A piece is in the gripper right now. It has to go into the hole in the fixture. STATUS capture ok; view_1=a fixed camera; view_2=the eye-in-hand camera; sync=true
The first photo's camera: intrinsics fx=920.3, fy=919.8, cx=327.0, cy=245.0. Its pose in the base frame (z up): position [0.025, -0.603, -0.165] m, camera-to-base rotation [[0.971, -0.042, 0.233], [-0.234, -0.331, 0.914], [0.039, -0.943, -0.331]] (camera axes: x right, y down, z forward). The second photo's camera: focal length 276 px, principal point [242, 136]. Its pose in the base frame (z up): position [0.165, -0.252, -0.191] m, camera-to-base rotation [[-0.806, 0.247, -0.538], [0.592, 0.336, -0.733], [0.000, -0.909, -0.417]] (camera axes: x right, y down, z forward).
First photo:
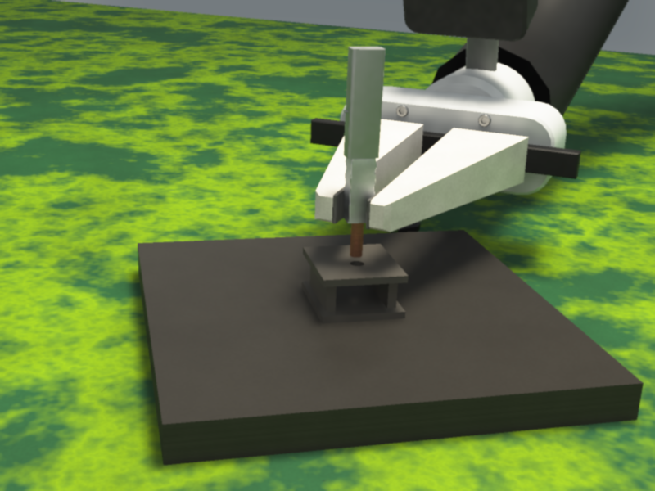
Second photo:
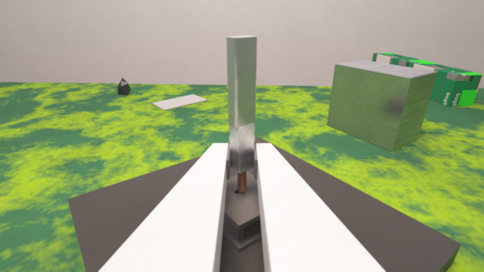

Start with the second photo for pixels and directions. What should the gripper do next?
Shift the piece 1.0 mm left and 1.3 mm away from the camera. Then guide it straight in.
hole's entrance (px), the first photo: [357, 263]
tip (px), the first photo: [355, 255]
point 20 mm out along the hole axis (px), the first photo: [360, 203]
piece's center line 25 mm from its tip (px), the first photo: [359, 180]
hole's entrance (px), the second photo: [239, 192]
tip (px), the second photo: [241, 189]
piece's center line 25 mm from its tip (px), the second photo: [241, 140]
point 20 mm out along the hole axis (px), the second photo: [239, 154]
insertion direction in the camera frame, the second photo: [0.00, 0.91, 0.42]
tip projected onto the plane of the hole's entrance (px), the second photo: [241, 193]
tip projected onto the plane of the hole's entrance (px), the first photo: [355, 261]
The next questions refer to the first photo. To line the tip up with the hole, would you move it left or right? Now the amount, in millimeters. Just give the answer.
0.5 mm right
